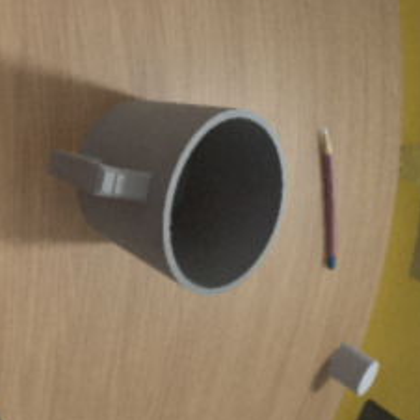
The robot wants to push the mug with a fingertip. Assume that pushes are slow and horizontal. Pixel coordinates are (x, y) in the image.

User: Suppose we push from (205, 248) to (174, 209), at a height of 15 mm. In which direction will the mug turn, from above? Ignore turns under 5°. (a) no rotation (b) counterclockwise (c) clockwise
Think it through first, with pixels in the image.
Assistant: In the image, it goes mostly up.
The center of mass is at (163, 183). Projected to the push's height, it's at (143, 176).
The push's line passes through the center of mass.
Pushing up, through the center of mass, slides it with almost no turn.
Answer: a
